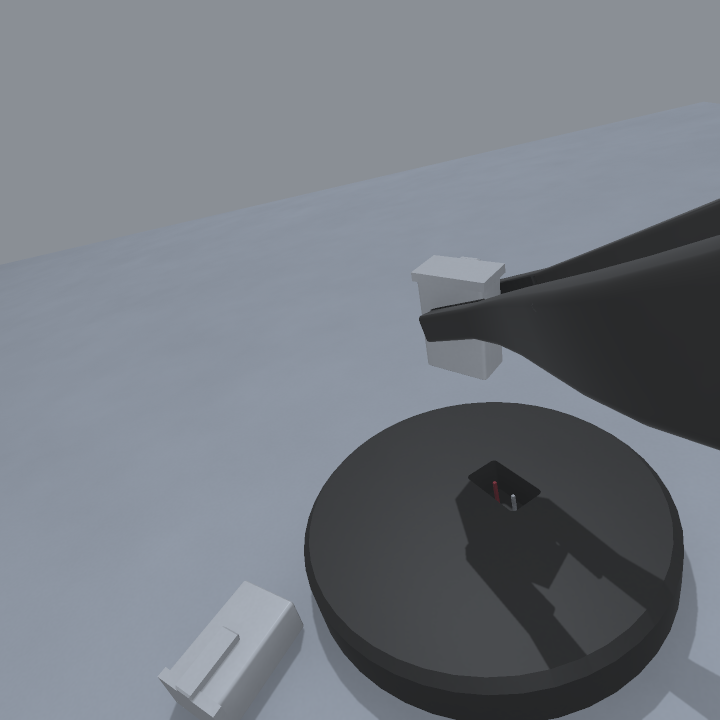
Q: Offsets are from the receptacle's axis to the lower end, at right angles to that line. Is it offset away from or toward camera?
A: Away
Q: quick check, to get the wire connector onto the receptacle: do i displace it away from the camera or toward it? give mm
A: toward the camera, 11.4 mm
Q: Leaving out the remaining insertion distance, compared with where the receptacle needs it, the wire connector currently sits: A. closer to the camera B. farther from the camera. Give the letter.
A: B
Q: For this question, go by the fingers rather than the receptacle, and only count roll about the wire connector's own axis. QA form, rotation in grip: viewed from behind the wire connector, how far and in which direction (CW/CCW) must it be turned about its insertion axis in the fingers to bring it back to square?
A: 20.6° CW
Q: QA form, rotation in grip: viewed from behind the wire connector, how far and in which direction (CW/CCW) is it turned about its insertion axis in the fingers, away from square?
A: 20.6° CCW
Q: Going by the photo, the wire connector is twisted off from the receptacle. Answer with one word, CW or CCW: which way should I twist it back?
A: CW
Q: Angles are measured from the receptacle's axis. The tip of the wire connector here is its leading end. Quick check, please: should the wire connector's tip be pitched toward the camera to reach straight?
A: Yes
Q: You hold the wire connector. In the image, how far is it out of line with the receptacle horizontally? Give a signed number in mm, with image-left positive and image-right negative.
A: +4.2 mm
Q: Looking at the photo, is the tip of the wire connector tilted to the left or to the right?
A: To the left.
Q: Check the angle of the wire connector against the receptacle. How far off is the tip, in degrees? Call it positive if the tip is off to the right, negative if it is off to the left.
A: -4.0°
